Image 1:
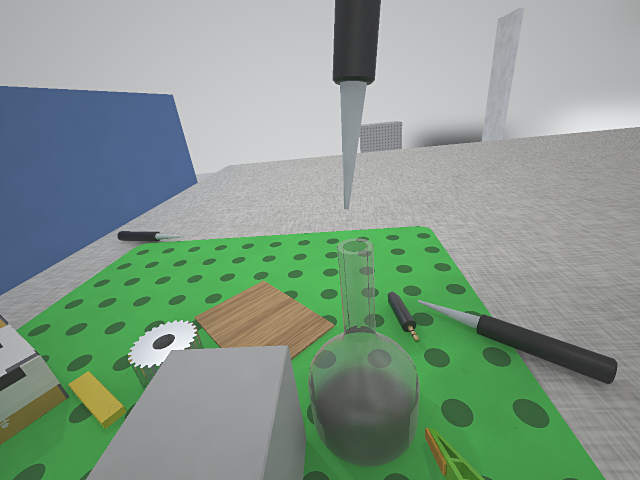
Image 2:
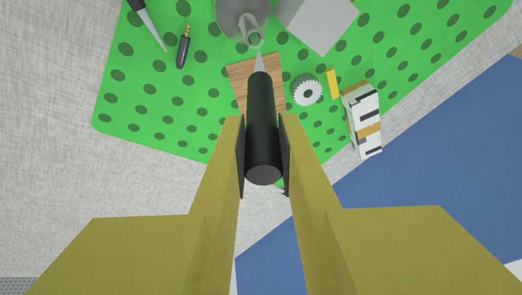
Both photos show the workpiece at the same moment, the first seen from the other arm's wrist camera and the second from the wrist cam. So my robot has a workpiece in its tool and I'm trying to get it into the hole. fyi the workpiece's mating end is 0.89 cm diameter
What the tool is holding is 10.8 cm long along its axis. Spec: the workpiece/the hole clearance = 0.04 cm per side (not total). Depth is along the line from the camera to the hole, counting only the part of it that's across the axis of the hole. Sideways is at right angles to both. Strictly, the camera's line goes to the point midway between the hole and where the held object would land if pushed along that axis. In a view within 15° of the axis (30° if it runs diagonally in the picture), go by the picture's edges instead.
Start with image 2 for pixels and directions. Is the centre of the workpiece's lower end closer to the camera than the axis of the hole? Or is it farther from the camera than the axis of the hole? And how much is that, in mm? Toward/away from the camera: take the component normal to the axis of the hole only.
3.4 mm farther
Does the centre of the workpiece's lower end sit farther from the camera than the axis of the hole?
yes
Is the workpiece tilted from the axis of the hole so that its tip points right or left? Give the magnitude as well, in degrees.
8.3° right
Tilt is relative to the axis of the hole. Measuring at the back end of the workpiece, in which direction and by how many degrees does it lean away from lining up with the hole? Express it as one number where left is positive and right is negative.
+8.3°
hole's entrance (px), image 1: (355, 246)
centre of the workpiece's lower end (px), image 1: (346, 209)
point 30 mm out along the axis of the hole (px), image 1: (351, 170)
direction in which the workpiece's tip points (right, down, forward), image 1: [-0.02, 0.94, 0.34]
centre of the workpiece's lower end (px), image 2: (258, 51)
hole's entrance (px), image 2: (254, 39)
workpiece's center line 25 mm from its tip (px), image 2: (259, 67)
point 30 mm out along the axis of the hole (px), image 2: (261, 55)
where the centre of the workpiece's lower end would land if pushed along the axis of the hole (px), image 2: (255, 44)
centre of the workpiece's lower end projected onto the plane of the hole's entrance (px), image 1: (348, 243)
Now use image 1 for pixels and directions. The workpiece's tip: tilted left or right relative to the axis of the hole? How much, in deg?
6.5° left
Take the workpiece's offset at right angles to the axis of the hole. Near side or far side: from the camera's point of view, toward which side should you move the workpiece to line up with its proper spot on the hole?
Near side
